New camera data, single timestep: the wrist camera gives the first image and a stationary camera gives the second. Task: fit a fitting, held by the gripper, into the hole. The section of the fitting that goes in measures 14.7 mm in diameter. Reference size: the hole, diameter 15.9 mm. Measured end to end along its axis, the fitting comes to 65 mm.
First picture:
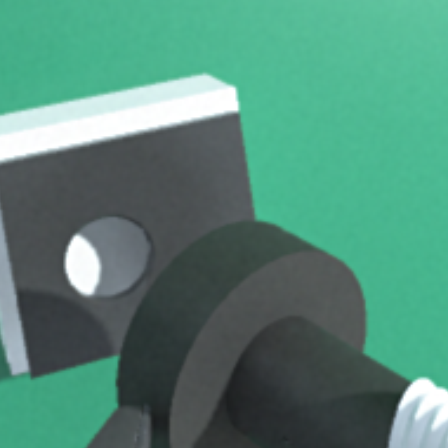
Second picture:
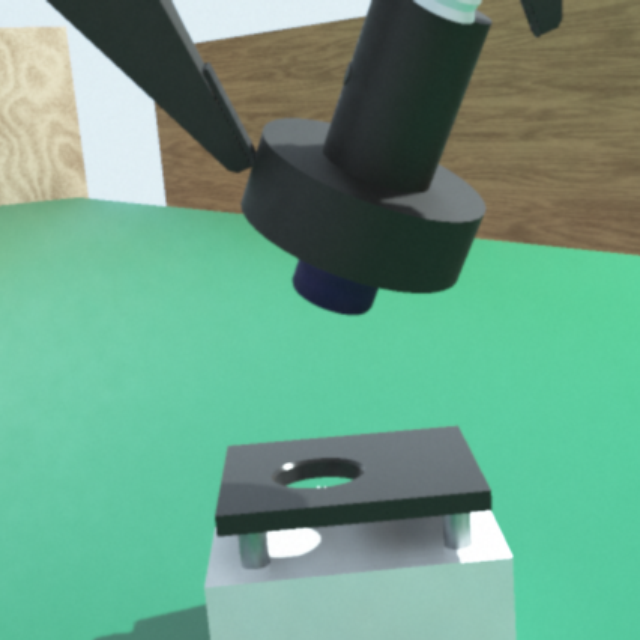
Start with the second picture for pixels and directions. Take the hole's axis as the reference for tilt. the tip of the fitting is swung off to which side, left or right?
left
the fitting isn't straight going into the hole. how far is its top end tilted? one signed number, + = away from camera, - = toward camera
-15°
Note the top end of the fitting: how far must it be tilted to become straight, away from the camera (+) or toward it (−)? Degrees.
15°
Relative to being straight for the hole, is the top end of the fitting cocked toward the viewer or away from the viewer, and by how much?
Toward the viewer, 15°
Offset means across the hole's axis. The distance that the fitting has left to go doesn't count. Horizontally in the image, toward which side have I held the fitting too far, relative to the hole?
The right.
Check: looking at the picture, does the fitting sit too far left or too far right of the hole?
Too far right
